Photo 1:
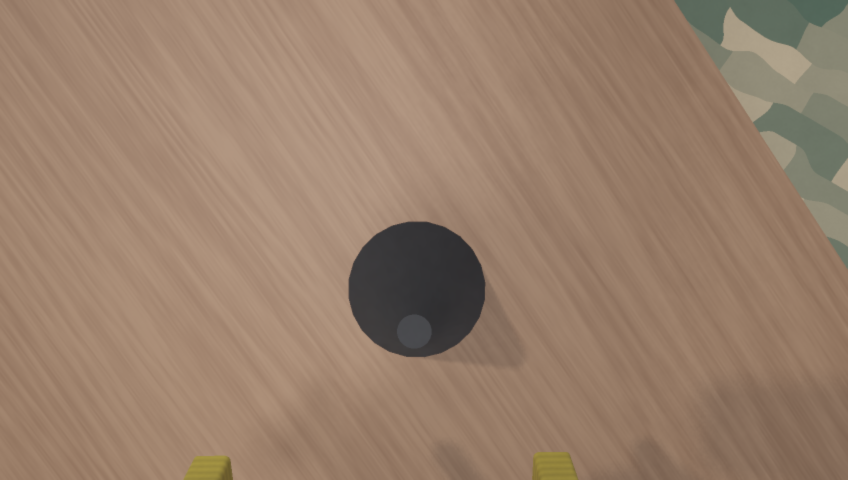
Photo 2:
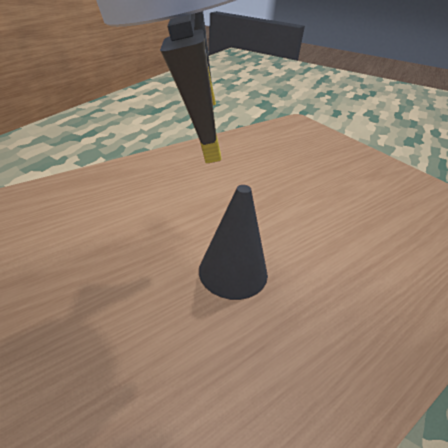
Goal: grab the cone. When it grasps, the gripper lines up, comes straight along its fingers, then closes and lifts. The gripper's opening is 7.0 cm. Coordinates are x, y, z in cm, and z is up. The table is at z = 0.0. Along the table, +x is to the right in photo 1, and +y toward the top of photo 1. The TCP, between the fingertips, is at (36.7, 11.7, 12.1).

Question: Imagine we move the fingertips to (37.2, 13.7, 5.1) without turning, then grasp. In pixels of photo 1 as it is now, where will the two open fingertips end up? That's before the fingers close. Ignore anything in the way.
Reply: (308, 324) and (514, 321)

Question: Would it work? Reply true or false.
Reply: true

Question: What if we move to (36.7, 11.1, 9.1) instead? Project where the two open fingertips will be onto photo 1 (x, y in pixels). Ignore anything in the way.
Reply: (264, 444) and (514, 441)

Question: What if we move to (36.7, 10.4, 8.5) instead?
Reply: (269, 459) and (510, 457)

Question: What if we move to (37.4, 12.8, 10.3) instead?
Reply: (278, 400) and (547, 397)
